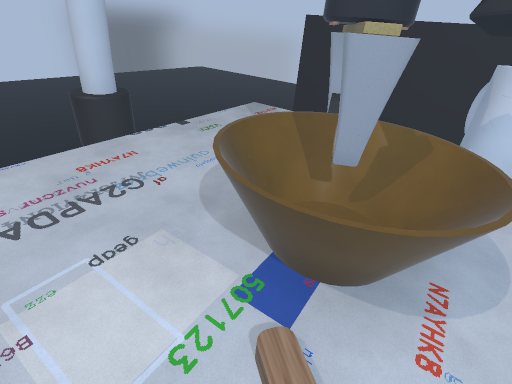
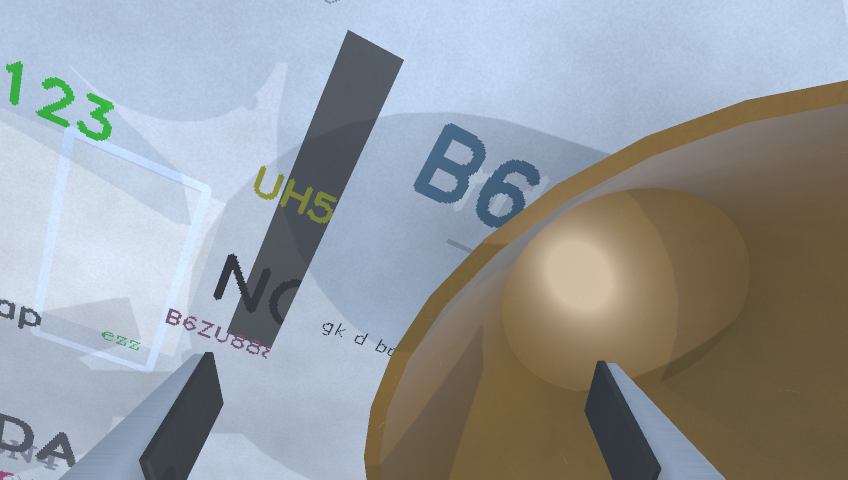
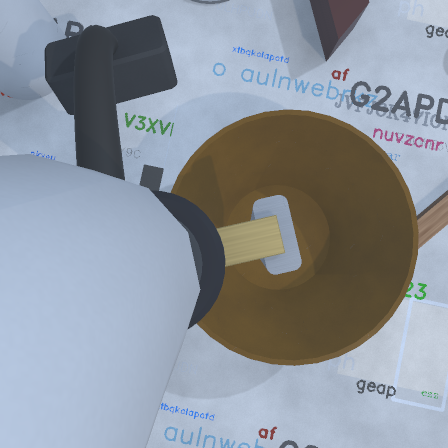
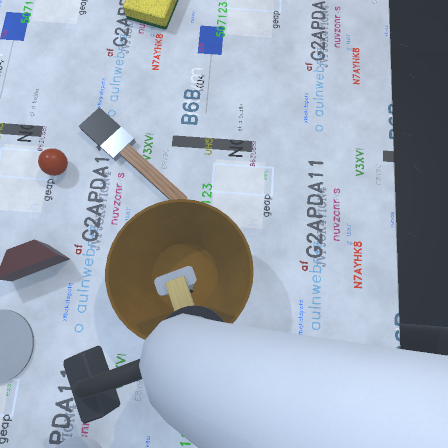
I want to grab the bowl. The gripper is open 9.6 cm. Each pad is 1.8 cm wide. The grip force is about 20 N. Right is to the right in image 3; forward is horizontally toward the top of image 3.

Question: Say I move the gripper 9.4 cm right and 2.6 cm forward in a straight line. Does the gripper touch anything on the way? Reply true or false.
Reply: true
